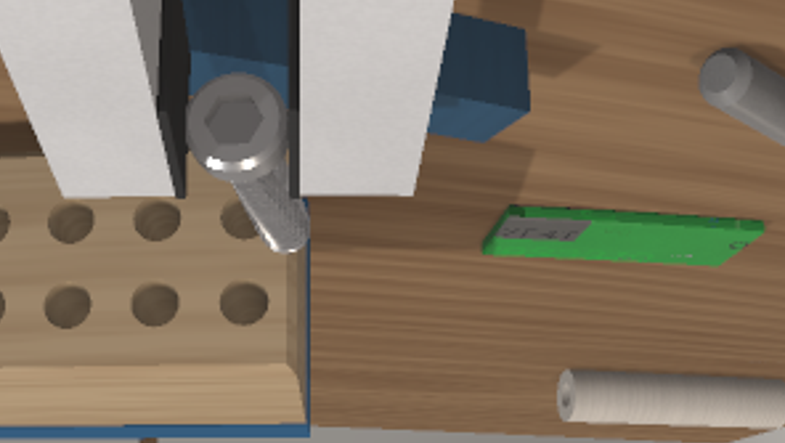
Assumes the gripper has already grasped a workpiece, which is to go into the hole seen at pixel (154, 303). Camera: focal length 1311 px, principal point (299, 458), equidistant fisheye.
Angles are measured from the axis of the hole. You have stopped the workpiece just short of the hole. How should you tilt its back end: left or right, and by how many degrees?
Right, 5°

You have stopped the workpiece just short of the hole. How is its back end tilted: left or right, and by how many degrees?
Left, 5°

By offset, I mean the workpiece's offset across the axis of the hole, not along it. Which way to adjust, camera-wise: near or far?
Far.

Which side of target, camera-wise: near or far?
Near.

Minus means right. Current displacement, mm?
-24.9 mm

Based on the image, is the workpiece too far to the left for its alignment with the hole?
No

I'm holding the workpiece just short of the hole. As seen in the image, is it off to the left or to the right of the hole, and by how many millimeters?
To the right, 24.9 mm
